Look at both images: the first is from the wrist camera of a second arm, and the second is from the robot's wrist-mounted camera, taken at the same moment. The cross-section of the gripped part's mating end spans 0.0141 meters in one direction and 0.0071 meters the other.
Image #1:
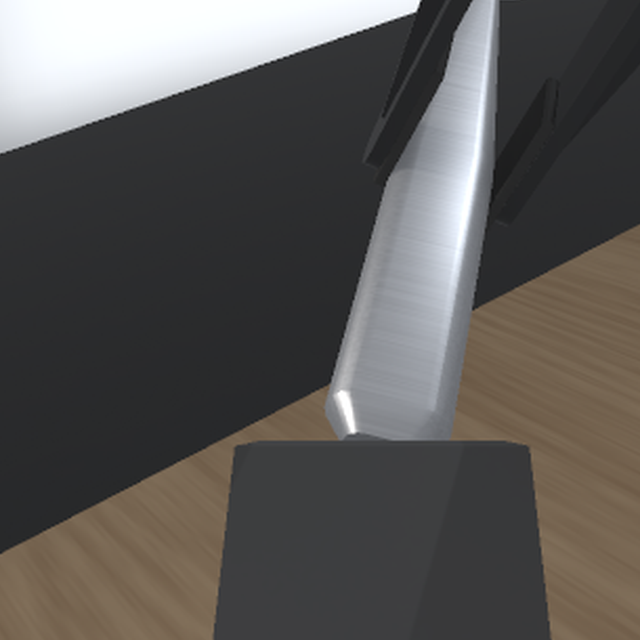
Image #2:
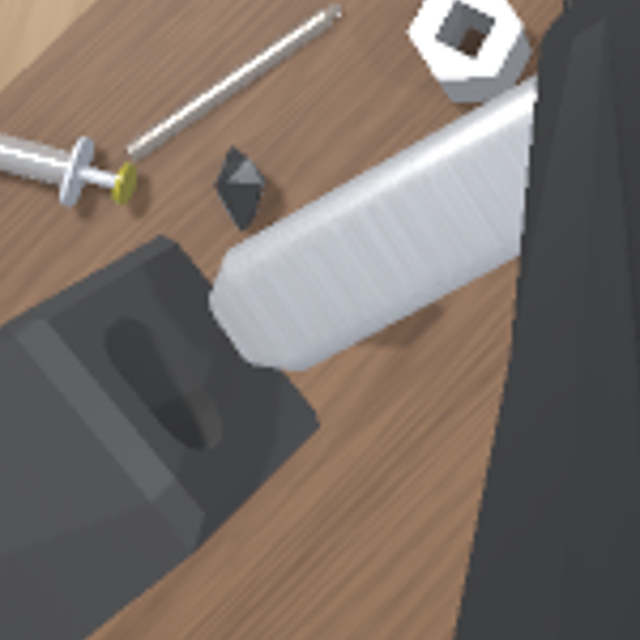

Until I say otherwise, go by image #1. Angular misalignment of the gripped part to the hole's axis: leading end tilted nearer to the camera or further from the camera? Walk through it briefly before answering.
Leading end at (381, 451)
50 mm back along its center line: (444, 162)
If it were straight, that would be at (381, 141)
The difference has a component of 16.9 px further from the camera
At about 5.4 px/mm, that's 16.9 / 5.4 = 3.1 mm
Its back end leans asin(3.1 / 50) = 4° that way, so its leading end points nearer to the camera
=> Nearer
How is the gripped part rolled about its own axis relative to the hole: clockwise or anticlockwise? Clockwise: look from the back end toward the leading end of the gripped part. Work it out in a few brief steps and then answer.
Across its leading end, its midline runs from (342, 441) to (419, 460)
Matched to the hole, that would run from (342, 445) to (420, 456)
So it's rolled about 8° anticlockwise
=> Anticlockwise
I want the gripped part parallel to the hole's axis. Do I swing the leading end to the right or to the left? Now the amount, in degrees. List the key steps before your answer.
Leading end at (381, 451)
50 mm back along its center line: (444, 162)
If it were straight, that would be at (381, 141)
The difference has a component of 63.4 px to the right
At about 7.18 px/mm, that's 63.4 / 7.18 = 8.8 mm
Its back end leans asin(8.8 / 50) = 10° that way, so its leading end points to the left
=> Right, 10°
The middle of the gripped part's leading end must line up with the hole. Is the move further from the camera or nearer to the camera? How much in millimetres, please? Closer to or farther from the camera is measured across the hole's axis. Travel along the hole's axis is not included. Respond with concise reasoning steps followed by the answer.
Image #1: leading end at (381, 451), hole at (378, 489)
Image #2: leading end at (235, 327), hole at (163, 382)
Let g be the gap along the axis, d the offset away from image #1's camera, and s the offset to the right in image #1
s ≈ 0.3 mm
In image #1 it looks 3.8 mm out along the axis: 0.83 g - 0.55 d = 3.8
In image #2 it looks 8.5 mm out along the axis: 0.82 g + 0.58 d - 0.02 s = 8.5
Solving: g = 7.4 mm, d = 4.2 mm
=> Nearer, 4.2 mm
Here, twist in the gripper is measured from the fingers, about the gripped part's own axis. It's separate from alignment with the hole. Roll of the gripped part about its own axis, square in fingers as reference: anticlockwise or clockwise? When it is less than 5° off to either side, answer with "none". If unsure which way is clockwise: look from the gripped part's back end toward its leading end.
Clockwise
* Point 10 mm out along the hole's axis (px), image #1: (378, 405)
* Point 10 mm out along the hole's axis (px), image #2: (231, 325)
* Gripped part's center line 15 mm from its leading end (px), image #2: (359, 259)
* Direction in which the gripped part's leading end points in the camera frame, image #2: [-0.84, 0.48, 0.25]
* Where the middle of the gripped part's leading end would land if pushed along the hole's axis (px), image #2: (186, 369)
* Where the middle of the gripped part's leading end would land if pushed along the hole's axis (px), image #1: (381, 514)
